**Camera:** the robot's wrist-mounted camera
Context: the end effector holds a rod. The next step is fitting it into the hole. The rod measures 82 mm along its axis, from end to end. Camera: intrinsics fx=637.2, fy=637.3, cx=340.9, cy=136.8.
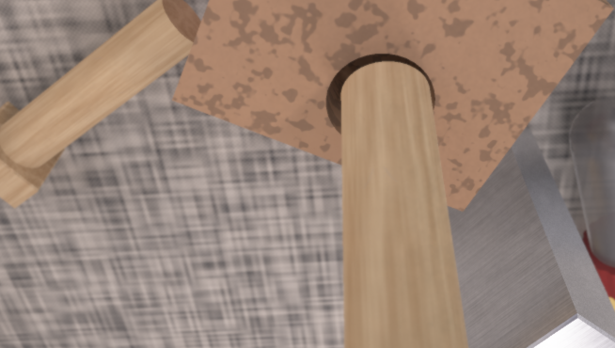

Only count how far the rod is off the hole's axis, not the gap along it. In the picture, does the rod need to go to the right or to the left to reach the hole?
It needs to go to the left.

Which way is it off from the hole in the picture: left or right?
Right

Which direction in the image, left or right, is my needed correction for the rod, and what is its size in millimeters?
Left, 1.1 mm

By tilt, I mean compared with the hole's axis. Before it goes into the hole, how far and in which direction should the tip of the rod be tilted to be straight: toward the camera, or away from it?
14° away from the camera

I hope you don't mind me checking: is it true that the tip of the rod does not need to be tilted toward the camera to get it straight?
Yes

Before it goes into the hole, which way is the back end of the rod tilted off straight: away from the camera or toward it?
The back end is tilted 14° away from the camera.

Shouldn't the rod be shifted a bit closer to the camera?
No
